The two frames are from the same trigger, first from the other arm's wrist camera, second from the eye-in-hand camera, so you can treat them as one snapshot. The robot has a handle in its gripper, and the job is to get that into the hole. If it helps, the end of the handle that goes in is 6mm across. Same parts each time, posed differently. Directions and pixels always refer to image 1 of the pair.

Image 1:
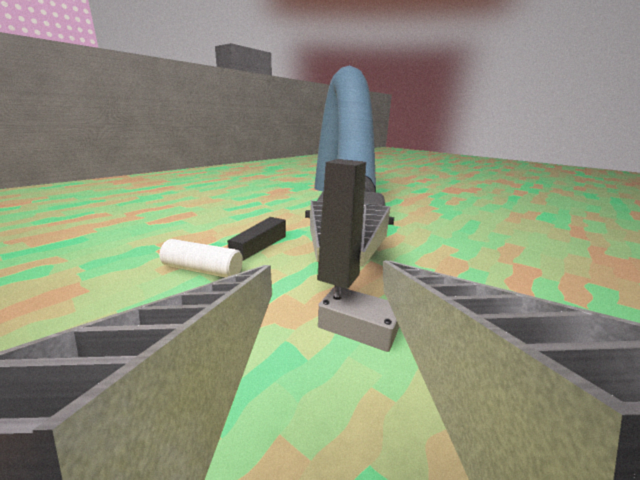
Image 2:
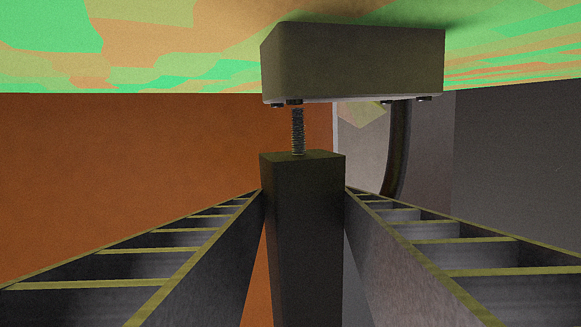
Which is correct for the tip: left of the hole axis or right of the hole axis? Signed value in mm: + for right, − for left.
0.0
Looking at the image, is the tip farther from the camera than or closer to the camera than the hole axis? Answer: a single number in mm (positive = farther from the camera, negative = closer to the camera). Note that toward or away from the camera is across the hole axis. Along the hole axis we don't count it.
0.0
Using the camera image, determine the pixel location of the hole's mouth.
(337, 297)
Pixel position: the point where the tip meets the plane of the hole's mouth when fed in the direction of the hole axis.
(337, 297)

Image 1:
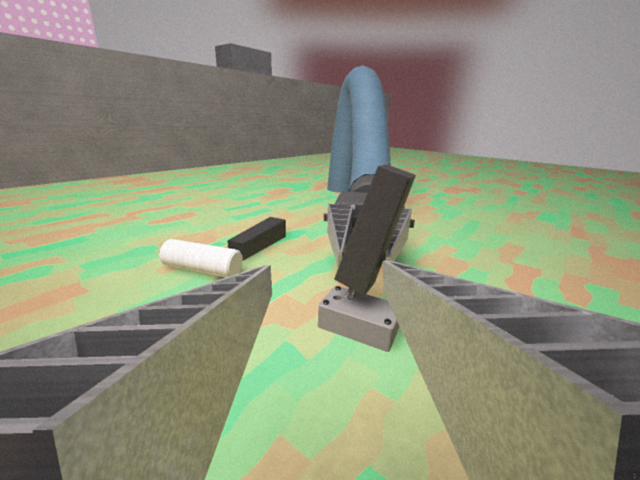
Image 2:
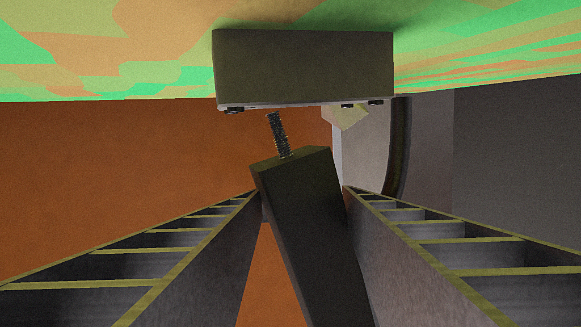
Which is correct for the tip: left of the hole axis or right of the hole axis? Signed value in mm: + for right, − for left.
9.5
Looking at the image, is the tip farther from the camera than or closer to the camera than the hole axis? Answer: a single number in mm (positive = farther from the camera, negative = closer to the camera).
-1.9
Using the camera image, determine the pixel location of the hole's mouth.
(337, 297)
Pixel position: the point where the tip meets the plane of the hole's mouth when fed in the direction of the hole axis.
(348, 299)

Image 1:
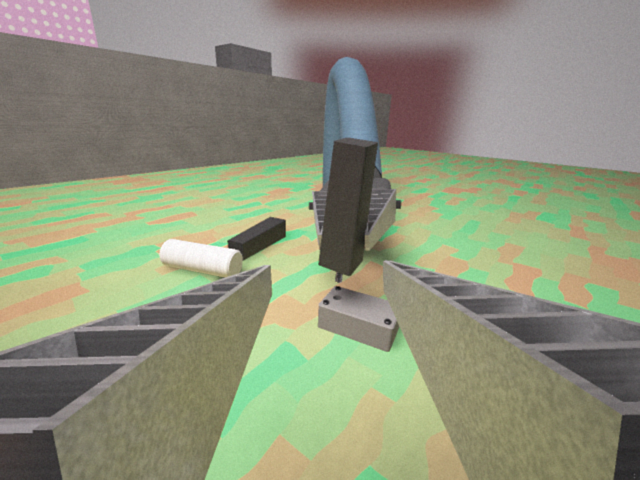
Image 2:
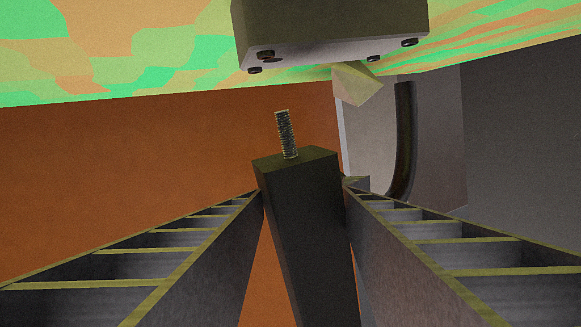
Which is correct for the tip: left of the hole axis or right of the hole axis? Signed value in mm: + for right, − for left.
0.0
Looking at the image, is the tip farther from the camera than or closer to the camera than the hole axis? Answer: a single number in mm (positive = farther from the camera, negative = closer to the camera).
-2.5
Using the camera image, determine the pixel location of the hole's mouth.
(337, 297)
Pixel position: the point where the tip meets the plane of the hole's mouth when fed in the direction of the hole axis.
(337, 299)
